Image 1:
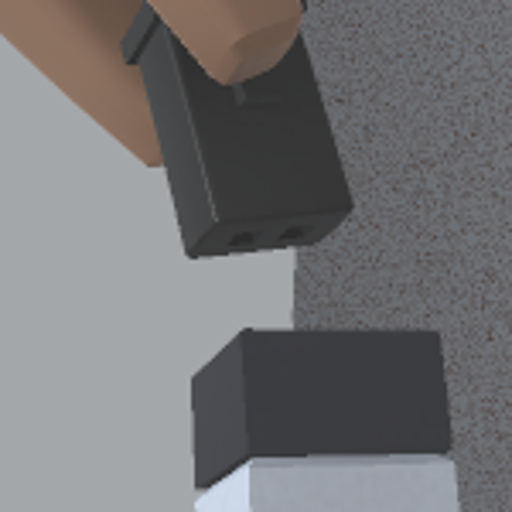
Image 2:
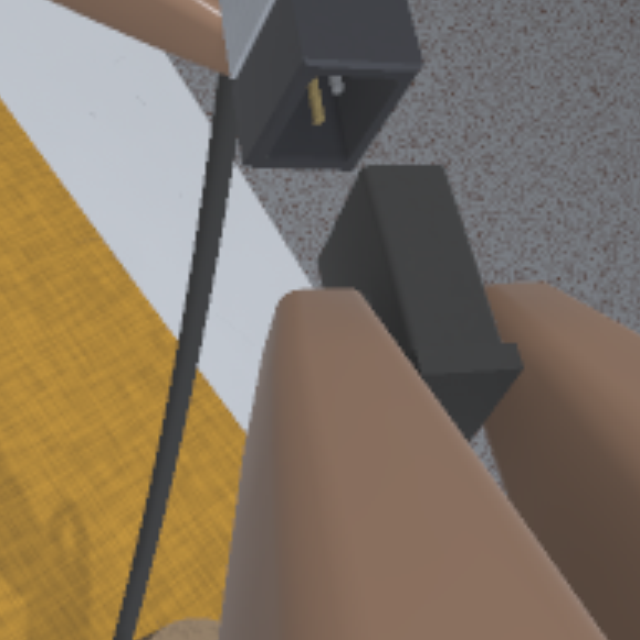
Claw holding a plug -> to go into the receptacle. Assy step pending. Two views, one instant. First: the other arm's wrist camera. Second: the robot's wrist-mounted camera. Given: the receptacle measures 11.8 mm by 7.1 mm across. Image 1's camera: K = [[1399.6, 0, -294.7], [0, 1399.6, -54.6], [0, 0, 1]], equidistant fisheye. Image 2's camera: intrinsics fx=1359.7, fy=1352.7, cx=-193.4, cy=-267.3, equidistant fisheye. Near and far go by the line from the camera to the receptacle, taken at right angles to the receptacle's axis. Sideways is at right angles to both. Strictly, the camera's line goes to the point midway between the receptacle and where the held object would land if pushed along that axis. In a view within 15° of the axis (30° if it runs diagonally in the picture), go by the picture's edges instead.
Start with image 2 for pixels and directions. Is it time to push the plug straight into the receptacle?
Not yet. Tilt the plug's rear end 4 degrees to the left and 8 degrees further from the camera, pivoting on its tip. Roll it 2 degrees clockwise, as seen from its rear end. Move the plug 2.3 mm to the left and 0.7 mm further from the camera. Then slide it straight in.

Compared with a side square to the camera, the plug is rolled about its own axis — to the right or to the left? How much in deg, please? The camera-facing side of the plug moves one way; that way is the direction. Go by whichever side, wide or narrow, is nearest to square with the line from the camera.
Right, 29 degrees
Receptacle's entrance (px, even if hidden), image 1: [313, 352]
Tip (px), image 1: [271, 235]
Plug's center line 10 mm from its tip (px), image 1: [238, 111]
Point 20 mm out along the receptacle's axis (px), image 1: [284, 94]
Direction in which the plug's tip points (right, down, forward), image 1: [0.07, 0.82, -0.56]
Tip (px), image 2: [378, 214]
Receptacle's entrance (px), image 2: [331, 121]
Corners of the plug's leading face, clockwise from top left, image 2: [361, 162], [446, 162], [394, 260], [313, 262]
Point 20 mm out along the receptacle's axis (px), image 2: [370, 354]
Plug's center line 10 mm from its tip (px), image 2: [409, 323]
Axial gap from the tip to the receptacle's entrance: 9.3 mm
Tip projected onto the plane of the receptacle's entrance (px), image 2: [358, 110]
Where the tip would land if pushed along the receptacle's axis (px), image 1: [282, 360]

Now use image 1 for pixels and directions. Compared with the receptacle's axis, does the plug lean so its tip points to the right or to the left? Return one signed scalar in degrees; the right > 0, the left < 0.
+8
